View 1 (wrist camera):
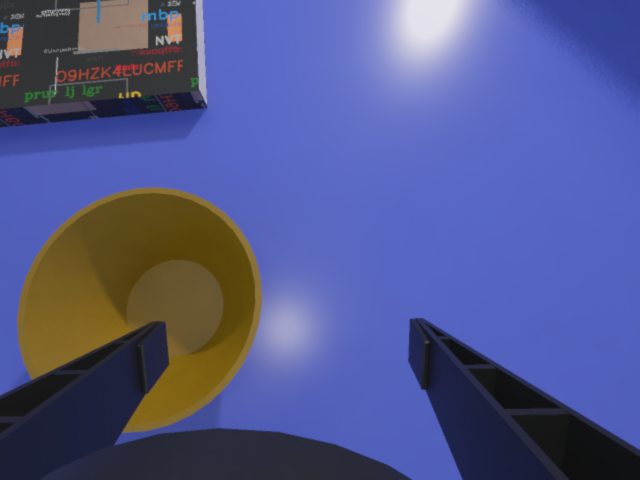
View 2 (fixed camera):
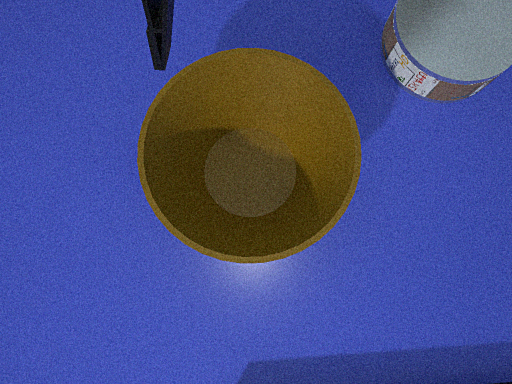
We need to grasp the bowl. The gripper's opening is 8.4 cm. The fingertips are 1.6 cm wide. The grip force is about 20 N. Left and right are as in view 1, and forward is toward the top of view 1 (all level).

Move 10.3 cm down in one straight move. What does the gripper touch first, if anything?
The bowl
